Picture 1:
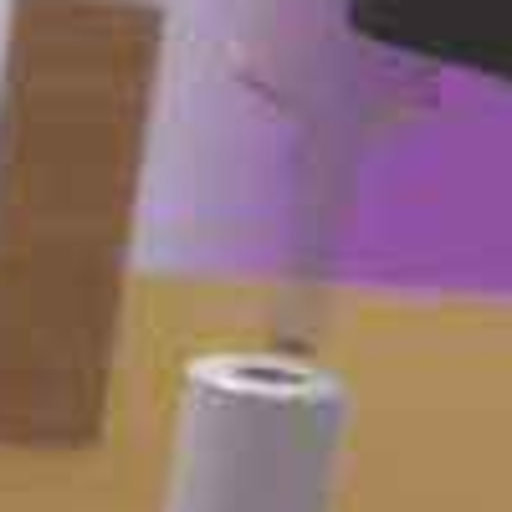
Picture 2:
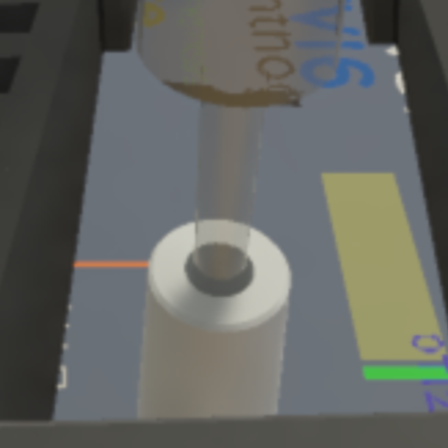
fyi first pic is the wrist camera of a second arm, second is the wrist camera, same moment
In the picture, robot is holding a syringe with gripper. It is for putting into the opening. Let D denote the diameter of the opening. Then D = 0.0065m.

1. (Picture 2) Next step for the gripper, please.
Move the syringe 1.6 mm farther from the camera. Then slide it straight in.

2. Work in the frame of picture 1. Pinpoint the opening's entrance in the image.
[268, 374]

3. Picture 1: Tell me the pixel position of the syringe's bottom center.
[291, 347]

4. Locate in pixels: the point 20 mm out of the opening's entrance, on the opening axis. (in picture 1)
[307, 137]

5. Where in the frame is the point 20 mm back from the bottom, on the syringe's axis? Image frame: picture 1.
[331, 109]

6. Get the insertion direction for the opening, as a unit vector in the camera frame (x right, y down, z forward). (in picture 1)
[-0.16, 0.98, 0.13]

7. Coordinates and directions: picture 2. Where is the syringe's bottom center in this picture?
[220, 258]

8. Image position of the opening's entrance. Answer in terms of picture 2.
[219, 269]

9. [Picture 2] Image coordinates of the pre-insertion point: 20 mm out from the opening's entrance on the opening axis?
[237, 74]

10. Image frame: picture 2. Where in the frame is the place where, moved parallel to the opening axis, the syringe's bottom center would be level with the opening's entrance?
[217, 282]

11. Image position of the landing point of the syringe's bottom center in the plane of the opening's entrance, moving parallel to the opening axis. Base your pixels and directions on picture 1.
[286, 376]

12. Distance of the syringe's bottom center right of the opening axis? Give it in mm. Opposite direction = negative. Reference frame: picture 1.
1.5
